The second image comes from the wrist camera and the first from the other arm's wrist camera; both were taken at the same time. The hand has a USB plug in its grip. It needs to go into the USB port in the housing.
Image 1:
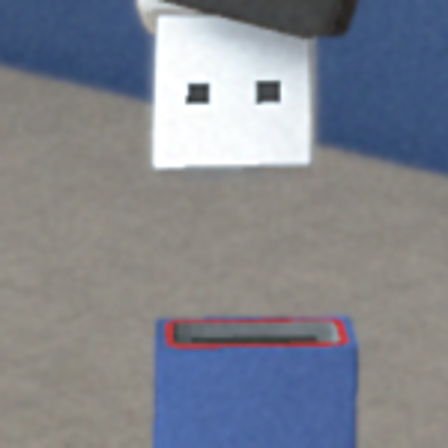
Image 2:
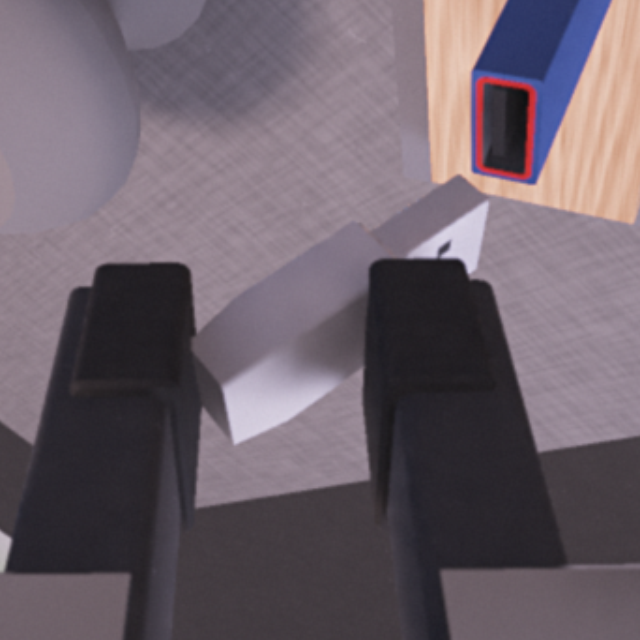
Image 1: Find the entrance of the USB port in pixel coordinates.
(255, 332)
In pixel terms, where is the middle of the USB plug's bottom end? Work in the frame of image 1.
(234, 174)
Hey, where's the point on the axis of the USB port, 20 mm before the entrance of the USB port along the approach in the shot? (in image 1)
(260, 72)
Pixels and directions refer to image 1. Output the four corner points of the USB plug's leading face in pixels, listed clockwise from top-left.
(152, 168), (312, 165), (315, 180), (158, 183)
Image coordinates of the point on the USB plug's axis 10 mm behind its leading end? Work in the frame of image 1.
(236, 46)
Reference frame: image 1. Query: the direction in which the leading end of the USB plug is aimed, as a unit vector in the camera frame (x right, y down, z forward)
[0.01, 0.89, -0.45]
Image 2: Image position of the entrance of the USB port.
(504, 130)
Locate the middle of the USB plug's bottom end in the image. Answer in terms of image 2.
(468, 221)
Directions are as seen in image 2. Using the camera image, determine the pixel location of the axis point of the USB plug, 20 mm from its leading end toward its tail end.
(315, 325)
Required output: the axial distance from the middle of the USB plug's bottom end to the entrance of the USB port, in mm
12.2
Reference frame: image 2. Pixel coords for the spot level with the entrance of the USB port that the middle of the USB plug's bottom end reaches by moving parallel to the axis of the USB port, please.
(504, 142)
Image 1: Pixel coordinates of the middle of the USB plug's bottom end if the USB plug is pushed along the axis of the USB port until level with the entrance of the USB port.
(231, 333)
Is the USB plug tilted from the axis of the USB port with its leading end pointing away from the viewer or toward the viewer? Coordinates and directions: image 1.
Toward
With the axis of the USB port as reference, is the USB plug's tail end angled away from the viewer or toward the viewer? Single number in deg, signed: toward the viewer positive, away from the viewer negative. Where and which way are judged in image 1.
-29
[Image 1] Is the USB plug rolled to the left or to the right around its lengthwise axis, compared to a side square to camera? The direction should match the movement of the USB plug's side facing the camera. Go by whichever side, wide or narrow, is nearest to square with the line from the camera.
Left
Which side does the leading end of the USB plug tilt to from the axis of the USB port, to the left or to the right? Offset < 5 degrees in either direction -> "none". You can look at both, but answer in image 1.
none
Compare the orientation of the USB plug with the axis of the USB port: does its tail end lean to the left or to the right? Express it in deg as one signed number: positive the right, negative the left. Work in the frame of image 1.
-1
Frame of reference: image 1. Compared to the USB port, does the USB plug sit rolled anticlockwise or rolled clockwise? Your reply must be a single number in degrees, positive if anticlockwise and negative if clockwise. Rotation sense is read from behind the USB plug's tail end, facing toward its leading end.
-8
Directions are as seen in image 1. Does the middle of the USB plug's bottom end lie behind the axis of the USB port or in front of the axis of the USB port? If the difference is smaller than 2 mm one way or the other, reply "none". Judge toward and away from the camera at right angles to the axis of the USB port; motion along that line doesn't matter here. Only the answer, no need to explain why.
none
